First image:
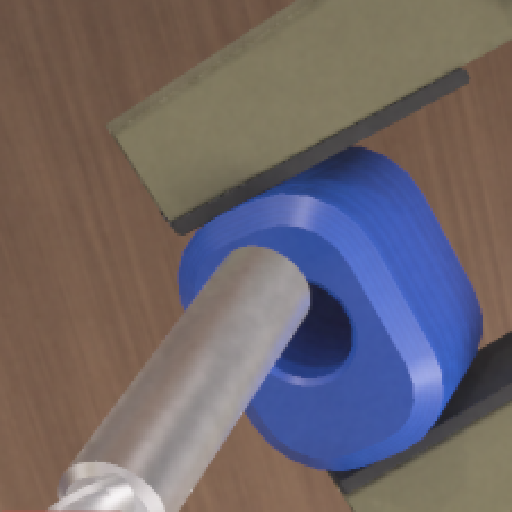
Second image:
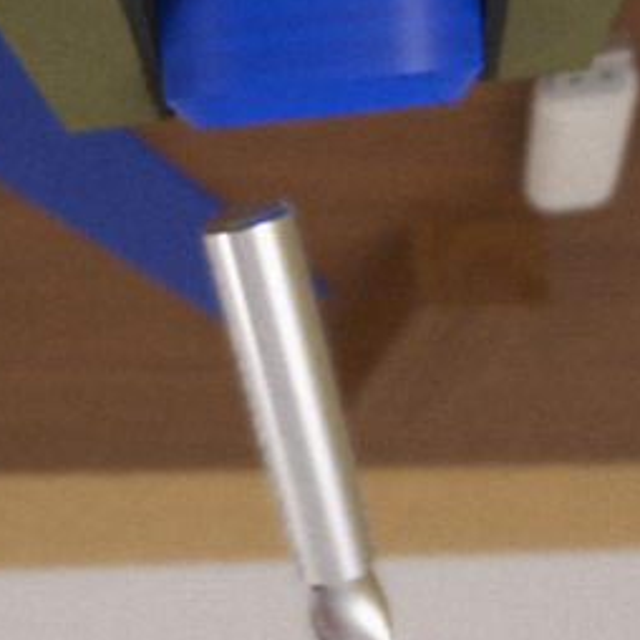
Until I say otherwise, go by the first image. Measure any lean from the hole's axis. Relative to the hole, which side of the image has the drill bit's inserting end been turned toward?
Right

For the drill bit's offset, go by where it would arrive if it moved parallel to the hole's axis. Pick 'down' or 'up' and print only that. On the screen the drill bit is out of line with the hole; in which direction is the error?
up

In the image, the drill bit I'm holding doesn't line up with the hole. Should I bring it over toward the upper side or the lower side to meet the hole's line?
lower

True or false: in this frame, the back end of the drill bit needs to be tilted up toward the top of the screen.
True

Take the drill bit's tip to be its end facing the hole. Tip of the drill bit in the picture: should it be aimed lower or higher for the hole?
lower

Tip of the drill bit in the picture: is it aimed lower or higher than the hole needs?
higher
